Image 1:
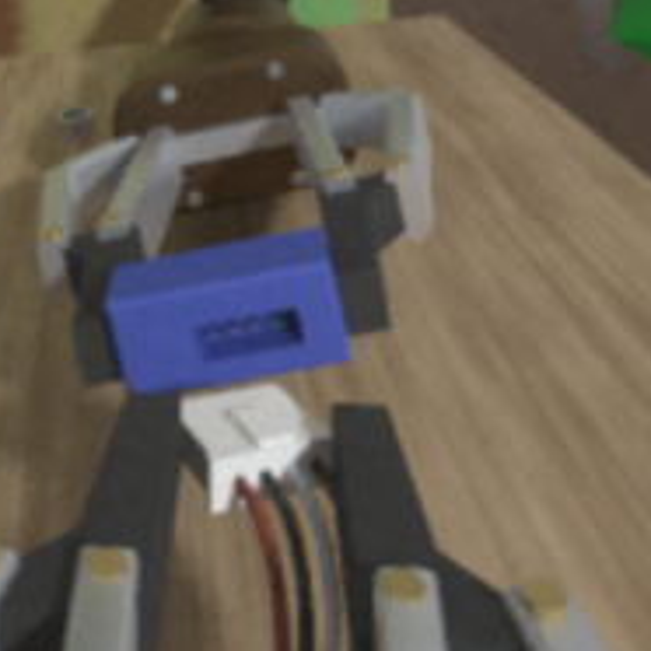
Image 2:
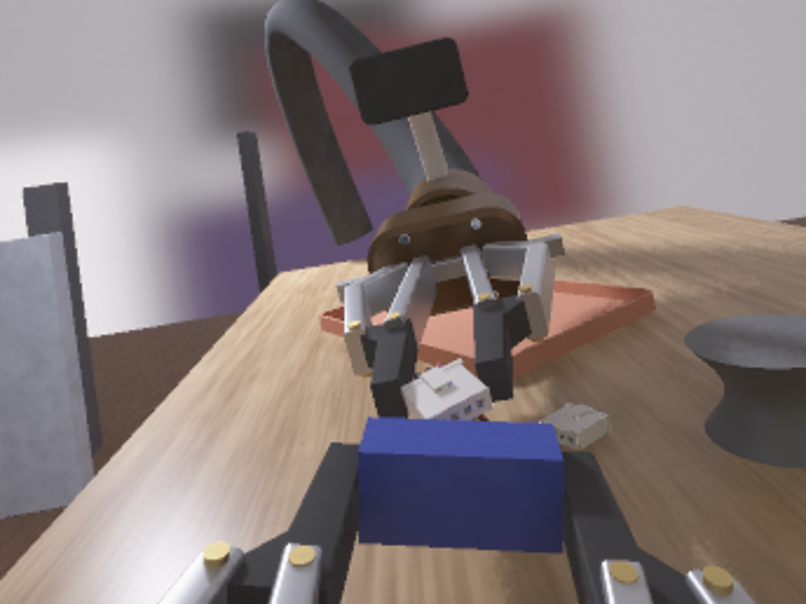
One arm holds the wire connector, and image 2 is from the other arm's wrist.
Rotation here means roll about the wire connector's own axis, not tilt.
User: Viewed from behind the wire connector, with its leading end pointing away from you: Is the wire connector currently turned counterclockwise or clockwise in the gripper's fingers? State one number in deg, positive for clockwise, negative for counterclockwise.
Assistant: 0
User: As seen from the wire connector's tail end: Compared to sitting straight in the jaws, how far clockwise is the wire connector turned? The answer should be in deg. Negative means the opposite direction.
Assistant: 0
